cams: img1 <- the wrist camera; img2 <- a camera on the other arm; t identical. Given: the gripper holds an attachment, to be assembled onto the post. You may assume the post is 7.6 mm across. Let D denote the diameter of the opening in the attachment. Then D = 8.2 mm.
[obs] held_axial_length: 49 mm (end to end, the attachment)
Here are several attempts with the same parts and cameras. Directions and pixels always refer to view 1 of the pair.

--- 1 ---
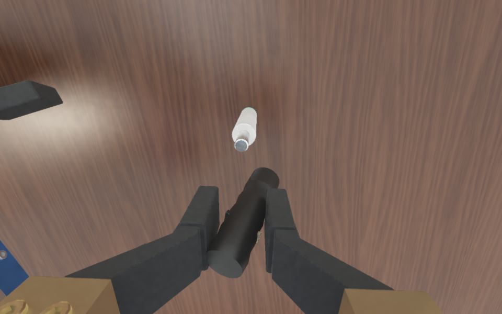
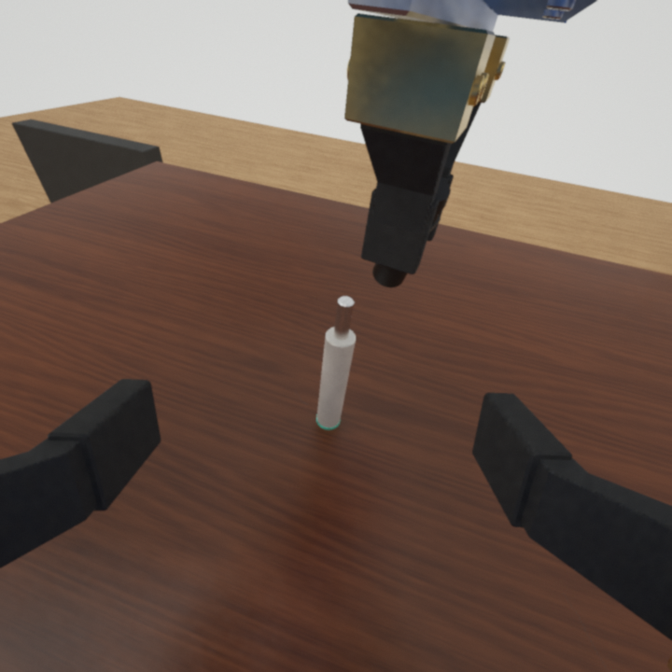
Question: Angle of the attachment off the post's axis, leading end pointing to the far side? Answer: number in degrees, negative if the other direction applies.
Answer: -12
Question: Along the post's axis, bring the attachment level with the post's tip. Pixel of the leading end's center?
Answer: (264, 170)
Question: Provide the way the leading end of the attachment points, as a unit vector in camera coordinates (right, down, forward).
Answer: [0.33, -0.49, 0.81]

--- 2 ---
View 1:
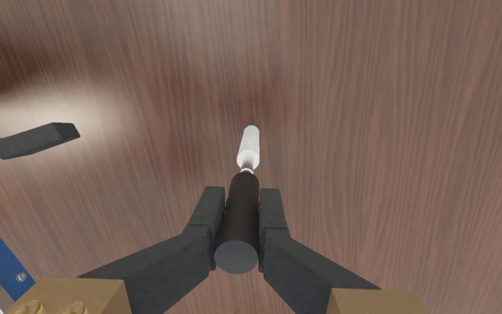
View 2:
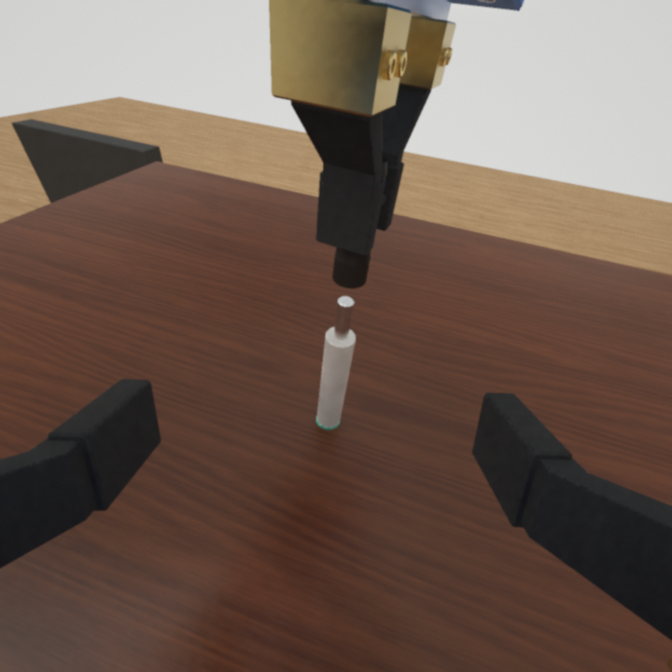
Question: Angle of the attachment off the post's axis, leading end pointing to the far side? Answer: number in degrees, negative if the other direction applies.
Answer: 0
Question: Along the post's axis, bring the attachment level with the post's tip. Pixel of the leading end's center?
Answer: (246, 174)
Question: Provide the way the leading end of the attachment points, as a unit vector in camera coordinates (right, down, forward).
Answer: [0.02, -0.34, 0.94]

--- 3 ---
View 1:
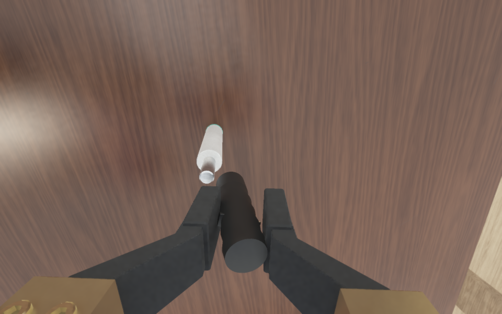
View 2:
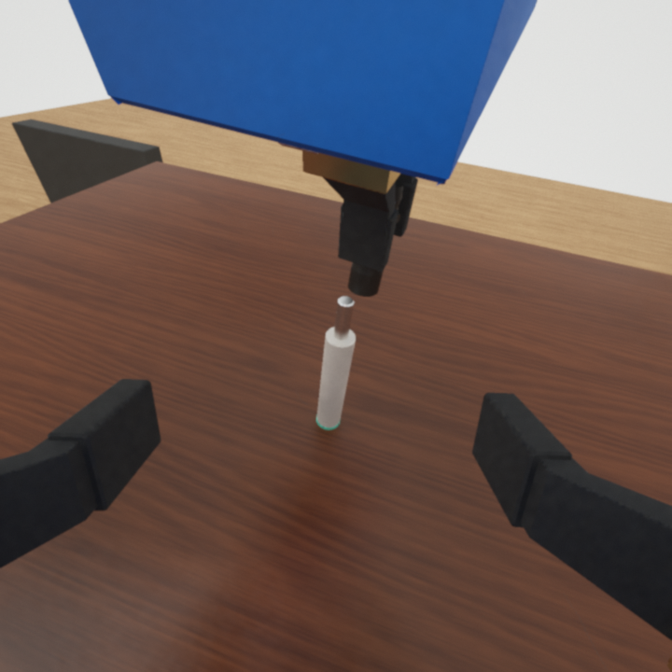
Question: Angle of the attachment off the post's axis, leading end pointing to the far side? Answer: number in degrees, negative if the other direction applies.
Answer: 0
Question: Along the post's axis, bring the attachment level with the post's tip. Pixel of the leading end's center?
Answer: (230, 183)
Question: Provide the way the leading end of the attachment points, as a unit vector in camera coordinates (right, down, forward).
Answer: [-0.21, -0.34, 0.92]
